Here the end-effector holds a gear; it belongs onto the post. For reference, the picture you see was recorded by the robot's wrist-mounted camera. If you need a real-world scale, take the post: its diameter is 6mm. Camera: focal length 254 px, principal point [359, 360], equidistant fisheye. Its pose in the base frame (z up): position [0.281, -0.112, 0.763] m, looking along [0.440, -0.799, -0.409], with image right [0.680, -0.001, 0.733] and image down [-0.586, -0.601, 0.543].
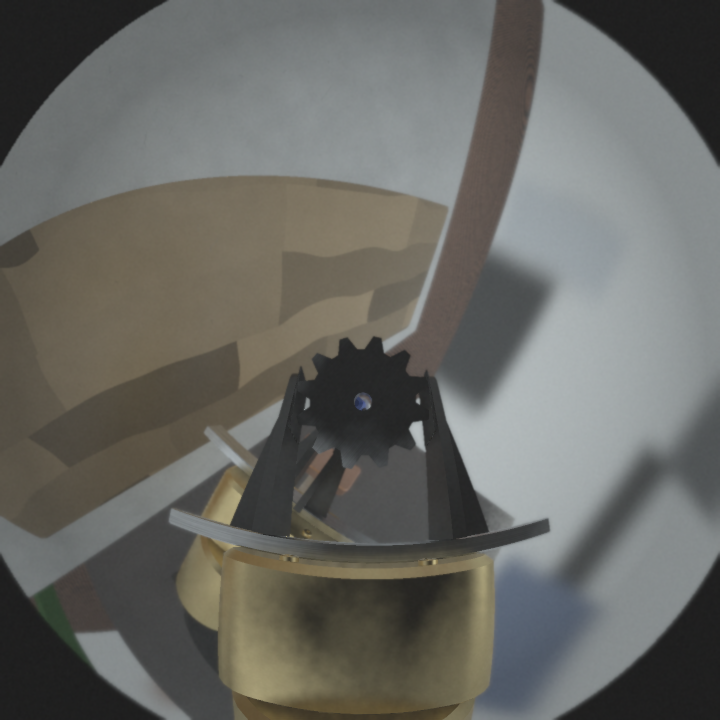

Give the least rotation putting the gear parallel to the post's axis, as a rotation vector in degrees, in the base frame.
[-1, -1, 3]
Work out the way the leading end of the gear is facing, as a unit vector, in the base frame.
[0.30, -0.91, -0.27]
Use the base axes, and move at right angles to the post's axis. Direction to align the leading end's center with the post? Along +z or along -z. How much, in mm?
2.5 mm -z
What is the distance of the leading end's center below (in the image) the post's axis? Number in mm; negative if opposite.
0.2
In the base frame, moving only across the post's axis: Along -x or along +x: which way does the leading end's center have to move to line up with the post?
-x
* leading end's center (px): [362, 403]
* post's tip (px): [355, 402]
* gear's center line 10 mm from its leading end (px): [362, 401]
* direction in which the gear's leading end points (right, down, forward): [0.01, 0.22, 0.97]
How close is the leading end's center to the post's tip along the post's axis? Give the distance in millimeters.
Can't tell exactly when looking along the axis: probably 0 to 8 mm. A side view would help.
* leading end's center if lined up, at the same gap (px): [354, 402]
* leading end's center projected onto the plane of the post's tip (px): [363, 403]
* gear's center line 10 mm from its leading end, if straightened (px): [361, 402]
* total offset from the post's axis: 3.2 mm
